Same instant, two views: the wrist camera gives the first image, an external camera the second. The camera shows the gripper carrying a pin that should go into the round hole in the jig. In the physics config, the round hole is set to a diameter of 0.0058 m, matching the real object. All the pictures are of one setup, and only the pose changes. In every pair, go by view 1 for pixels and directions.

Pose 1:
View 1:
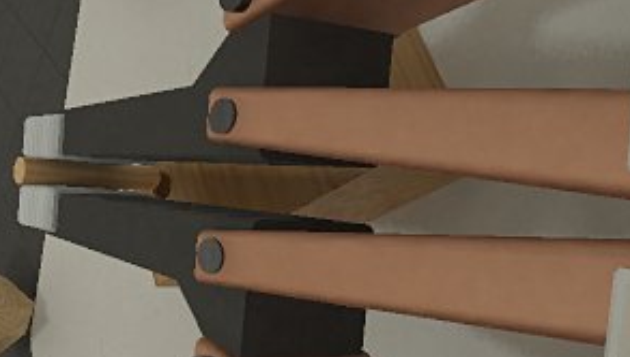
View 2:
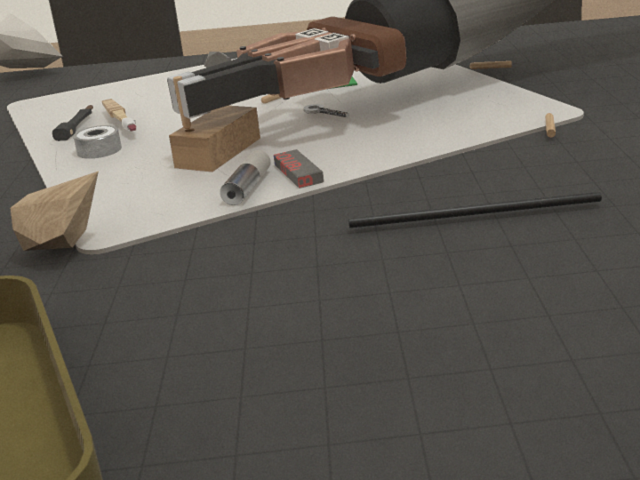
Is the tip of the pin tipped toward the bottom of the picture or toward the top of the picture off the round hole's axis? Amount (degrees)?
0 degrees
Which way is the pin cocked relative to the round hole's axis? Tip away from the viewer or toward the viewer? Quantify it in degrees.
Toward, 2 degrees
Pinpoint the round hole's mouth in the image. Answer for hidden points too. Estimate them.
[161, 186]
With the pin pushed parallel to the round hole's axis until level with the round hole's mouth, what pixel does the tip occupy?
[160, 179]

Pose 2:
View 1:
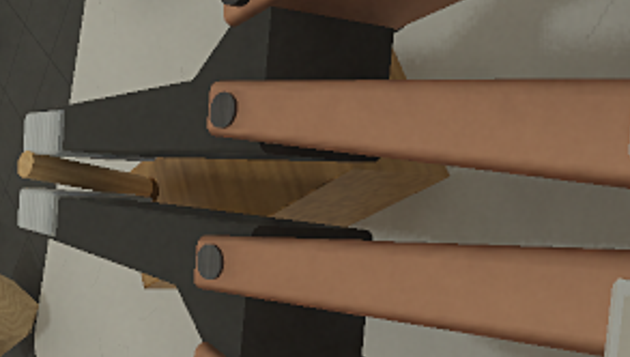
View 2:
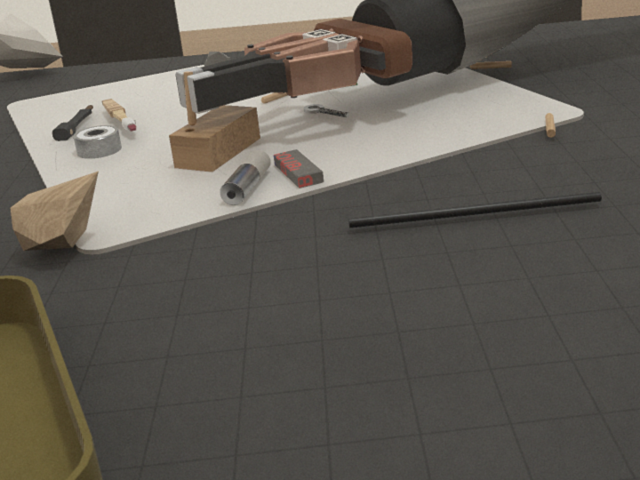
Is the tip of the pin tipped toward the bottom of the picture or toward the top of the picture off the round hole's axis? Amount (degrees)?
Down, 6 degrees
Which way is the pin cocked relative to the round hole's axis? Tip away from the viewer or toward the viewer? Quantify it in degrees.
Away, 8 degrees
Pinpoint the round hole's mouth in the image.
[150, 191]
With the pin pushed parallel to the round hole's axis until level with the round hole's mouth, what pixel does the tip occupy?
[157, 189]
